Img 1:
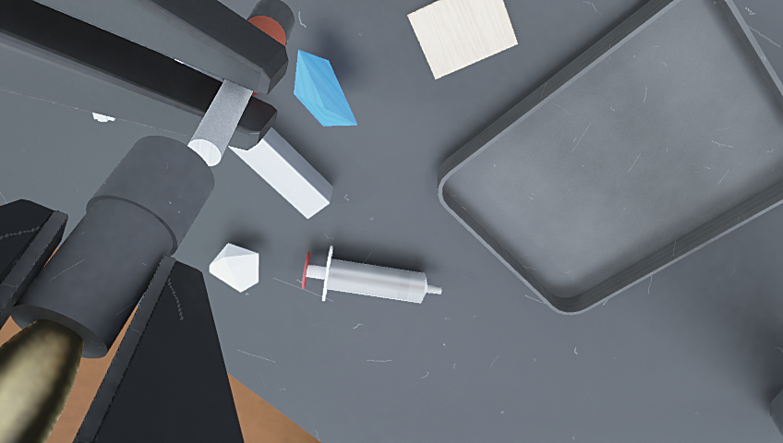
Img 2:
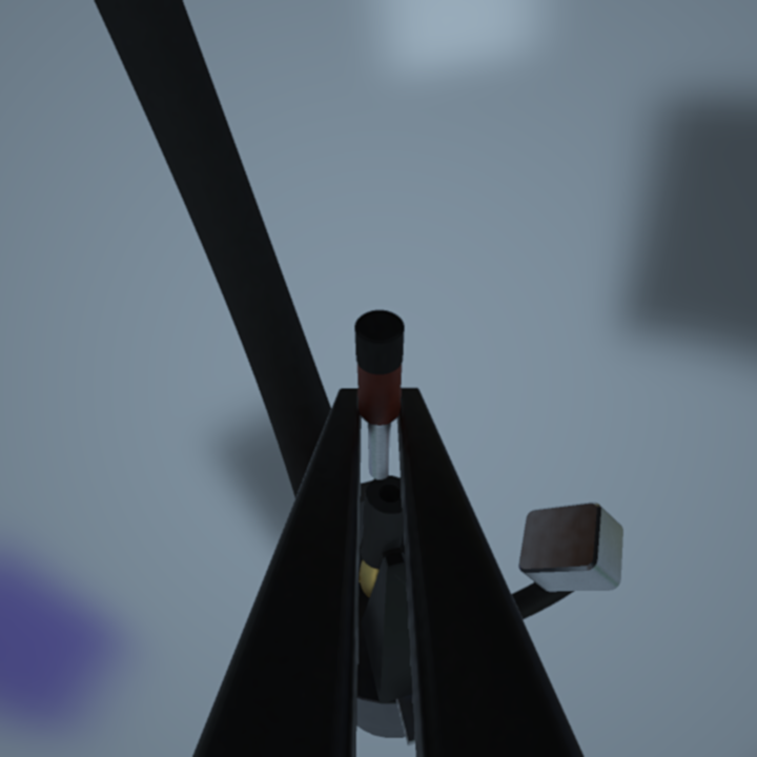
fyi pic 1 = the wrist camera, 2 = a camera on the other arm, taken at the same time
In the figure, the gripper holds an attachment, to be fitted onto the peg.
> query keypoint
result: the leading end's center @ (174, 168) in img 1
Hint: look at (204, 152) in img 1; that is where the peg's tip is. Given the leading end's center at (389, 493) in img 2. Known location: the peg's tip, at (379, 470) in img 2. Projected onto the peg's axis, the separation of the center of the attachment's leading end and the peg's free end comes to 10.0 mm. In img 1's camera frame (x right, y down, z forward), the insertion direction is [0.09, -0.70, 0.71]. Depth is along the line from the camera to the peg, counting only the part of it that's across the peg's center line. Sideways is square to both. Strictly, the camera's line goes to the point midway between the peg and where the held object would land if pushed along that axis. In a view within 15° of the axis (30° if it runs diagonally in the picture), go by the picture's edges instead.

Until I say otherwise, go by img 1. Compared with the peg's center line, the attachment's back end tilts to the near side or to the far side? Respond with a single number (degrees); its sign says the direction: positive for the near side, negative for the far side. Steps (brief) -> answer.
If it were straight, the attachment would be seen about 46° from end-on
It's seen about 54° from end-on
Its back end leans 54 - 46 = 8° to the far side, so its leading end points to the near side
=> -8
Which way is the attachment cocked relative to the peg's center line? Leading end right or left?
Right
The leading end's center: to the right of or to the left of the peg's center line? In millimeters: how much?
3.5 mm left
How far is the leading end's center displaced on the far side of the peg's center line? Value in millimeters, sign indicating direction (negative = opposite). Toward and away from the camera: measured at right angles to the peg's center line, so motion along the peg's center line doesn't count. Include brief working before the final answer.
Img 1: leading end at (174, 168), peg at (204, 152)
Img 2: leading end at (389, 493), peg at (379, 470)
Let g be the gap along the axis, d the offset away from img 1's camera, and s the offset to the right in img 1
s ≈ -3.5 mm
In img 1 it looks 5.0 mm out along the axis: 0.69 g + 0.72 d + 0.01 s = 5.0
In img 2 it looks 3.4 mm across the axis (right is positive): -0.96 d - 0.29 s = 3.4
Solving: g = 9.9 mm, d = -2.5 mm
=> -2.5
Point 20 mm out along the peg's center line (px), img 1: (168, 220)
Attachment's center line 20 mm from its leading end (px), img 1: (118, 248)
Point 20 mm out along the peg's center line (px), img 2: (379, 501)
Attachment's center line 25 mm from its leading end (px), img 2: (382, 535)
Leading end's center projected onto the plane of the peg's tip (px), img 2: (390, 477)
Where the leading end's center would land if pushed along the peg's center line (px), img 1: (192, 136)
